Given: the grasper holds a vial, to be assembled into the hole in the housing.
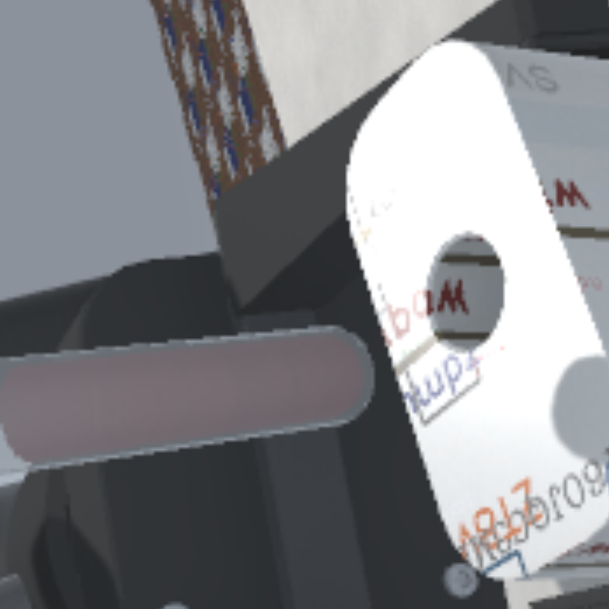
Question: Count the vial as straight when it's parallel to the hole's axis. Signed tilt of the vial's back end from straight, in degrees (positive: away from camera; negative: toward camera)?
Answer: -10.3°
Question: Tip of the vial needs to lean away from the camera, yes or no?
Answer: No
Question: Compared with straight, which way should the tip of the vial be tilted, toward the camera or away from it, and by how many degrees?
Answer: Toward the camera, 10.3°
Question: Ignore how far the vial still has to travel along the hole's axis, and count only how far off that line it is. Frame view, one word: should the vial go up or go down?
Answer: up
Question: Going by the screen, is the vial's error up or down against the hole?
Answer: The error is down on the screen.
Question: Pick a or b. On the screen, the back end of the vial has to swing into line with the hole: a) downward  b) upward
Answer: b
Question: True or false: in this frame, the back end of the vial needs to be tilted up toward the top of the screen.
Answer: True
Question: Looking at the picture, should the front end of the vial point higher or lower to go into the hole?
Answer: lower
